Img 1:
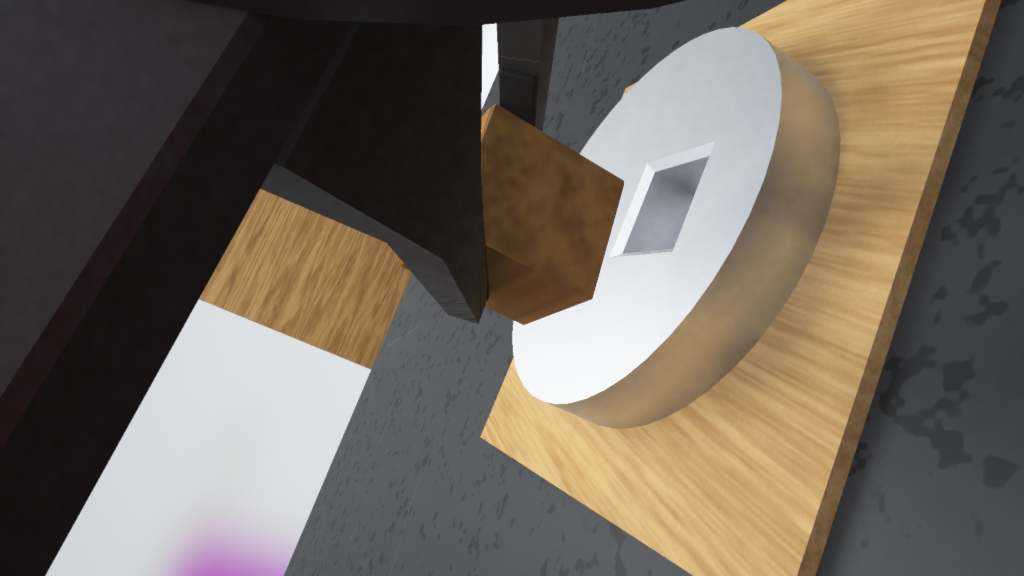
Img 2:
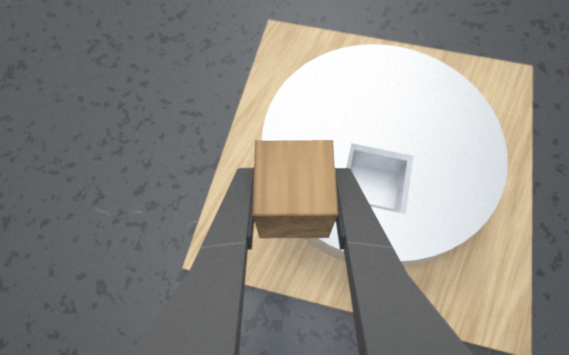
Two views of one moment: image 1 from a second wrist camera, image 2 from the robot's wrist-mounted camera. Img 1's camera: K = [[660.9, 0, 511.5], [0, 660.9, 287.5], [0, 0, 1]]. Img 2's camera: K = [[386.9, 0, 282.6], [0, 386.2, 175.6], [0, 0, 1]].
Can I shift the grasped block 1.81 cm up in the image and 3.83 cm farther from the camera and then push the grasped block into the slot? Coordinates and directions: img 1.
Not yet. Roll the grasped block 14° clockwise, as seen from its back end. Then make that move, and guide it straight in.
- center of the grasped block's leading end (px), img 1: [573, 257]
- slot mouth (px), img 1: [658, 203]
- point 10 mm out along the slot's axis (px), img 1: [626, 184]
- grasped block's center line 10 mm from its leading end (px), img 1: [526, 232]
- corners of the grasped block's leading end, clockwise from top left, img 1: [558, 224], [624, 185], [592, 298], [527, 323]
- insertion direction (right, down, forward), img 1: [0.85, 0.42, 0.33]
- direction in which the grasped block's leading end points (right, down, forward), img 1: [0.85, 0.42, 0.33]
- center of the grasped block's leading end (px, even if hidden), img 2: [293, 205]
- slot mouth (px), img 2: [377, 177]
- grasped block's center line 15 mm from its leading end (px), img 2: [294, 190]
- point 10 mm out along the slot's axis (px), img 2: [382, 167]
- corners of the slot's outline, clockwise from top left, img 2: [354, 147], [408, 158], [401, 209], [344, 196]
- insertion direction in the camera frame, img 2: [0.02, 0.39, 0.92]
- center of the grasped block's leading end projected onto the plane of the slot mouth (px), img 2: [293, 227]
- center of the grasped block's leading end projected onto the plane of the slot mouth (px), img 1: [693, 320]
